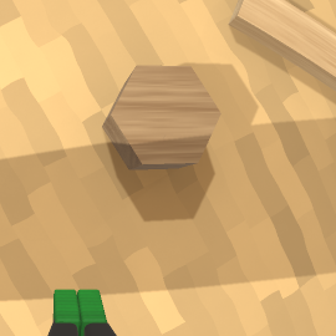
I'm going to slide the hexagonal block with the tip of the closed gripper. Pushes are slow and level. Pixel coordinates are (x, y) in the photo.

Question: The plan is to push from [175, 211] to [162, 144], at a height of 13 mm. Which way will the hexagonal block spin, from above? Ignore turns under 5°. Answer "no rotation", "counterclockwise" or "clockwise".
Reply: no rotation
